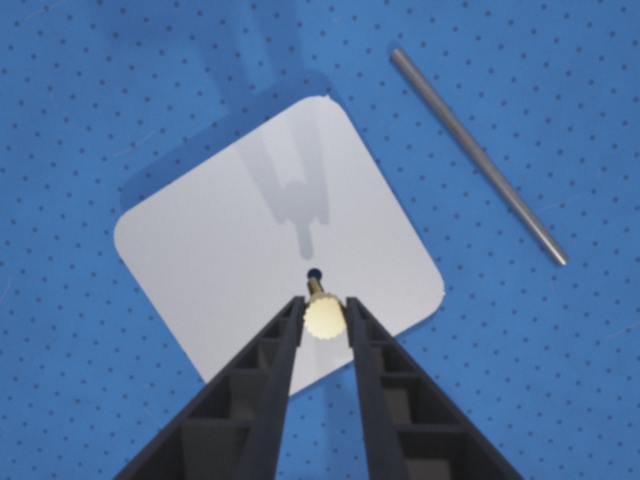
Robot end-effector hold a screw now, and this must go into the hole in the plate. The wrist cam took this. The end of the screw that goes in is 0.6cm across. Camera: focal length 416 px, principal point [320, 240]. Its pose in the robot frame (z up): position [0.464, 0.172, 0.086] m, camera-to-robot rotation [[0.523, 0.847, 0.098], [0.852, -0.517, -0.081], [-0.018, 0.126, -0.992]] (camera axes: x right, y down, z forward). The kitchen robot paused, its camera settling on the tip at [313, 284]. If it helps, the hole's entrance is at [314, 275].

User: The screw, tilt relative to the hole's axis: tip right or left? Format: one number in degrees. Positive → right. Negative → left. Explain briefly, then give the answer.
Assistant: Tip at [313, 284]
30 mm back along its center line: [324, 312]
If it were straight, that would be at [310, 304]
The difference has a component of 13.7 px right
At about 2.97 px/mm, that's 13.7 / 2.97 = 4.6 mm
Its tail end leans asin(4.6 / 30) = 9° that way, so its tip points left
Answer: -9
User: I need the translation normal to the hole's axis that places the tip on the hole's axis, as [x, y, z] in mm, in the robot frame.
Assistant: [-0.5, 0.3, 0.0]
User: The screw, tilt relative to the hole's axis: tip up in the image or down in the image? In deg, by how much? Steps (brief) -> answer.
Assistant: Tip at [313, 284]
30 mm back along its center line: [324, 312]
If it were straight, that would be at [310, 304]
The difference has a component of 8.5 px down in the image
At about 2.88 px/mm, that's 8.5 / 2.88 = 3.0 mm
Its tail end leans asin(3.0 / 30) = 6° that way, so its tip points up in the image
Answer: 6° up
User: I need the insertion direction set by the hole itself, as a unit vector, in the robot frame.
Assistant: [0.00, 0.00, -1.00]
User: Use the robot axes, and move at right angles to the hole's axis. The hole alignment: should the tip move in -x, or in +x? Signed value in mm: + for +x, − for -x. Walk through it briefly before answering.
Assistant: Move right ≈ 0.0 mm, along [0.52, 0.85, 0.00]
Move down in the image ≈ -0.6 mm, along [0.85, -0.52, 0.00]
x: 0.0 × 0.52 + -0.6 × 0.85 = -0.5 mm
Answer: -0.5
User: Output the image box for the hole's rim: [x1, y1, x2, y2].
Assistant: [306, 267, 322, 283]
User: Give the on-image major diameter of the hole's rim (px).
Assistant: 16
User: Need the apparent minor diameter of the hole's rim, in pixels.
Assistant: 16
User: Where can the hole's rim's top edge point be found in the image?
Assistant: [314, 267]
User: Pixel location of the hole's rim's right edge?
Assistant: [322, 275]
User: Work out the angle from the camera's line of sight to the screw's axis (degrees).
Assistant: 20
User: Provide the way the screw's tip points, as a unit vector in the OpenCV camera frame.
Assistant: [-0.14, -0.22, 0.97]
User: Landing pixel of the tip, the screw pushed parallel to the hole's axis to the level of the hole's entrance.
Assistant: [314, 276]
